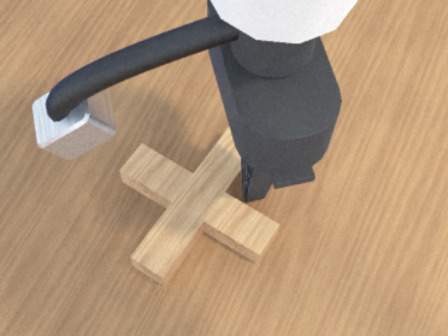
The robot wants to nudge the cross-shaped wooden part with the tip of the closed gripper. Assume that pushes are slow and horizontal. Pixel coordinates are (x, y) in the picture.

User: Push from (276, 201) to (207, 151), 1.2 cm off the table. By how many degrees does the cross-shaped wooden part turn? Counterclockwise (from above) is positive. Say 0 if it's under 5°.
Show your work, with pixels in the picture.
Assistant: In the picture, it goes mostly left.
The center of mass is at (198, 202).
The push's line passes above the center of mass.
Pushing left, above the center of mass, turns it counterclockwise.
Answer: 32
